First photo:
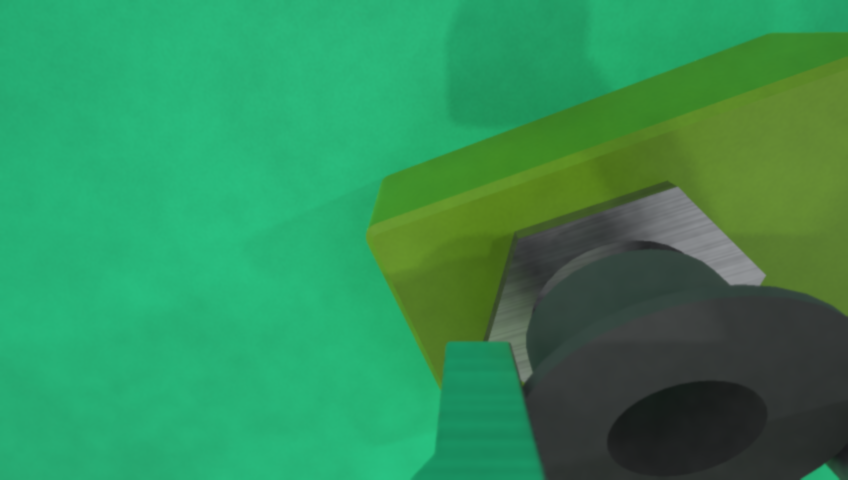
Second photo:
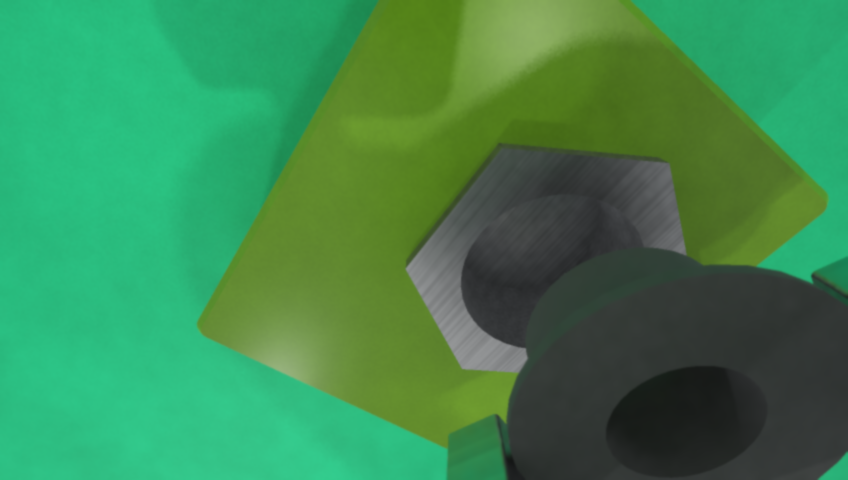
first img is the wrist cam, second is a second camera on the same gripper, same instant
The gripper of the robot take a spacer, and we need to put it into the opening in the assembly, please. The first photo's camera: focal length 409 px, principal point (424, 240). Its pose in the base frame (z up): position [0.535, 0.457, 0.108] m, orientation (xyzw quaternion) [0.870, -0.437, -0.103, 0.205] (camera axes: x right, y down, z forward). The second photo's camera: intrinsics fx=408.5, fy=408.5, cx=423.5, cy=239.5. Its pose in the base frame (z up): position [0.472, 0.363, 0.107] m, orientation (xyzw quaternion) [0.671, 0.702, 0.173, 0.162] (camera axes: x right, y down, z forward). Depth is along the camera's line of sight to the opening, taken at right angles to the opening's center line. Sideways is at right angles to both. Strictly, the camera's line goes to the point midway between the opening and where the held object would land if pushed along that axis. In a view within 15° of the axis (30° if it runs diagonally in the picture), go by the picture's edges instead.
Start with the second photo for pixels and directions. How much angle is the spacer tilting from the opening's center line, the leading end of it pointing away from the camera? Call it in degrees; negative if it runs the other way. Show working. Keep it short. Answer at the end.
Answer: Leading end at (624, 335)
10 mm back along its center line: (651, 376)
If it were straight, that would be at (652, 378)
The difference has a component of 2.9 px closer to the camera
At about 4.49 px/mm, that's 2.9 / 4.49 = 0.6 mm
Its tail end leans asin(0.6 / 10) = 3° that way, so its leading end points farther from the camera
Final answer: +3
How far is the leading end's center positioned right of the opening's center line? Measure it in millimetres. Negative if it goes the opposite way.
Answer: +6.3
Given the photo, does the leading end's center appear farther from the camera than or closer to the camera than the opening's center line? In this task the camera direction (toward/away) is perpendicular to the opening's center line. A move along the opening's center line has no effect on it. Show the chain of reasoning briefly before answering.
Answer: The second photo: leading end at (624, 335), opening at (551, 279)
The first photo: leading end at (624, 332), opening at (617, 317)
Let g be the gap along the axis, d the offset away from the second photo's camera, and s the offset to the right in the second photo
s ≈ 6.3 mm
In the second photo it looks 14.0 mm out along the axis: 0.6 g + 0.8 d - 0.05 s = 14.0
In the first photo it looks 2.8 mm out along the axis: 0.69 g - 0.57 d - 0.44 s = 2.8
Solving: g = 14.1 mm, d = 7.3 mm
Final answer: Farther
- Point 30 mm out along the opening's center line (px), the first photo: (702, 441)
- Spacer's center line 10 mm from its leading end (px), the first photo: (651, 378)
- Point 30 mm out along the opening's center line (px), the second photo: (612, 398)
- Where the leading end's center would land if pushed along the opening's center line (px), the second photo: (594, 290)
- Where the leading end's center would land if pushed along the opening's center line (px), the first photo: (594, 288)
